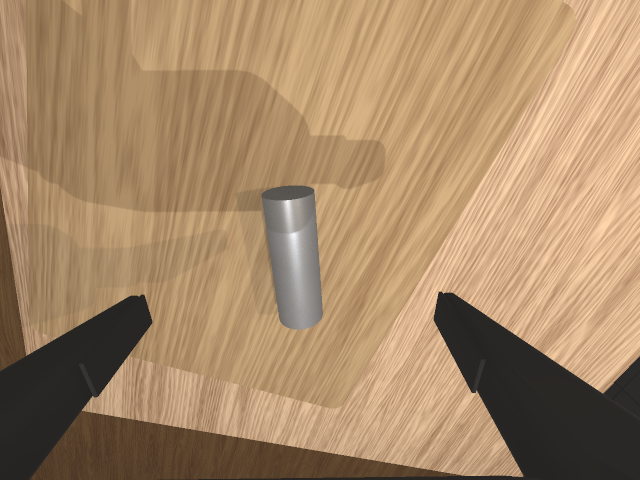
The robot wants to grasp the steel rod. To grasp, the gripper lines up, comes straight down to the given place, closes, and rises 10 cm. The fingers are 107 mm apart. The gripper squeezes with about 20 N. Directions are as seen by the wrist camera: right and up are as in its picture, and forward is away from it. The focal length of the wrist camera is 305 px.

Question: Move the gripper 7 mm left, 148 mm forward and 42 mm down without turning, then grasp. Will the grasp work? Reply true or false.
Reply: false

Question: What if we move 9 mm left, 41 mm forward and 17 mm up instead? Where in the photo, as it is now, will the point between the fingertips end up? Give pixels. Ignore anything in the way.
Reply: [282, 256]

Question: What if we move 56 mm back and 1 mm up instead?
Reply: [265, 368]

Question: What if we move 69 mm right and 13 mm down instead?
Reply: [476, 342]

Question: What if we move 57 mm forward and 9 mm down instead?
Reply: [301, 300]
